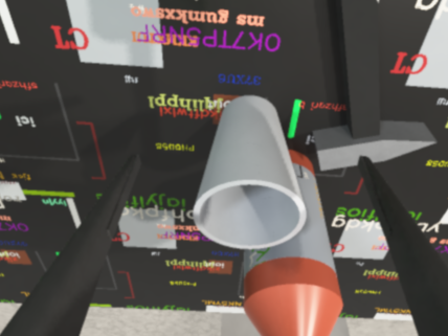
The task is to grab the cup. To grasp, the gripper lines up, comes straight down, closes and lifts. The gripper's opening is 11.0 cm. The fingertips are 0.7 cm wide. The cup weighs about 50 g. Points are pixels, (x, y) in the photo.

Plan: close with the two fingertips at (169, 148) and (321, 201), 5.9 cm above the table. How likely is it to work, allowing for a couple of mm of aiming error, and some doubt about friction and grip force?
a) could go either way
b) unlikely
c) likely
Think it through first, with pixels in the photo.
Way in: clear.
The fingers overlap it by 2.9 cm from their tips.
Width at the pads: 6.3 cm
Once gripped, the pads press on it head-on.
Weight: about 50 g
Center of mass: (249, 157), 0.1 cm horizontally from the middle of where it's gripped
The pads can hold that.
Answer: c
